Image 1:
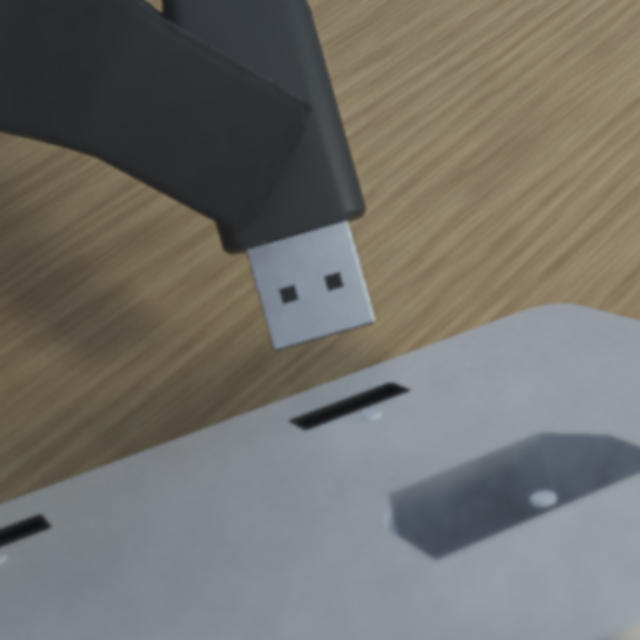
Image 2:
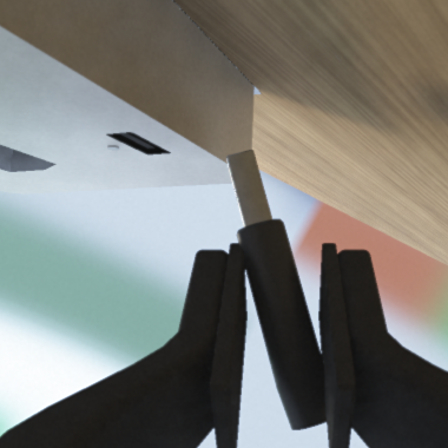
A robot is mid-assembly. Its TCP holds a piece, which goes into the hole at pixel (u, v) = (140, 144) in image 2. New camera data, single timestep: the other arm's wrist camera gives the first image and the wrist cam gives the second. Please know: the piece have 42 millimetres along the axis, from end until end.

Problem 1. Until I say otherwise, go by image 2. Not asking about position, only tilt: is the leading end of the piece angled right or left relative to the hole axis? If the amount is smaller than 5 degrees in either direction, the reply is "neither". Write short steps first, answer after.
Leading end at (241, 163)
30 mm back along its center line: (289, 340)
If it were straight, that would be at (233, 347)
The difference has a component of 53.3 px right
At about 6.29 px/mm, that's 53.3 / 6.29 = 8.5 mm
Its rear end leans asin(8.5 / 30) = 16° that way, so its leading end points left
Final answer: Left
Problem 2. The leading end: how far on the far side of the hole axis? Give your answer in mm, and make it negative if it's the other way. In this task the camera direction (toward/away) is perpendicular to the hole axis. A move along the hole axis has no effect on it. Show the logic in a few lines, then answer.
Image 2: leading end at (241, 163), hole at (140, 144)
Image 1: leading end at (325, 337), hole at (349, 405)
Let g be the gap along the axis, d the offset away from image 2's camera, and s the offset to the right in image 2
s ≈ 16.9 mm
In image 2 it looks 1.4 mm out along the axis: 0.96 g + 0.27 d - 0.03 s = 1.4
In image 1 it looks -0.9 mm across the axis (right is positive): 0.99 d + 0.13 s = -0.9
Solving: g = 2.9 mm, d = -3.1 mm
Final answer: -3.1
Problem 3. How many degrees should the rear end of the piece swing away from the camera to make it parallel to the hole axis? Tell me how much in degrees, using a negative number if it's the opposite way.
5
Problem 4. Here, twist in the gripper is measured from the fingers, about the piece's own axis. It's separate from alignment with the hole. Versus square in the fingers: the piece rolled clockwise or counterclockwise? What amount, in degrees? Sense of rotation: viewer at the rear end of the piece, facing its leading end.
Clockwise, 2 degrees
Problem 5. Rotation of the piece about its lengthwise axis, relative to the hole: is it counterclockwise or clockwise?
Clockwise
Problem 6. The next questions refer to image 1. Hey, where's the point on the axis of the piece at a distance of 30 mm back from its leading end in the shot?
(252, 80)
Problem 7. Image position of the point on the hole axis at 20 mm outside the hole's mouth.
(304, 218)
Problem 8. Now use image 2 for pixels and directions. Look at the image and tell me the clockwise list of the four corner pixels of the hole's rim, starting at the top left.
(104, 134), (131, 131), (172, 153), (147, 155)
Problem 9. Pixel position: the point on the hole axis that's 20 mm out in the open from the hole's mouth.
(131, 262)
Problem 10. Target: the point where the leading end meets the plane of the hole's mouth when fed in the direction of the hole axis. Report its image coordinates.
(241, 146)
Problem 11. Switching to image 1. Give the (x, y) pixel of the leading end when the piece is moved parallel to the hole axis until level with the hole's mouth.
(330, 360)
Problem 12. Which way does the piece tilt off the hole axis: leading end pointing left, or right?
Right
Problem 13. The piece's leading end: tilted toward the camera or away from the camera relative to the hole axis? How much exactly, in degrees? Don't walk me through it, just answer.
Toward, 17 degrees
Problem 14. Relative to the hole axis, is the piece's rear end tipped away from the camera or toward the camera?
Away
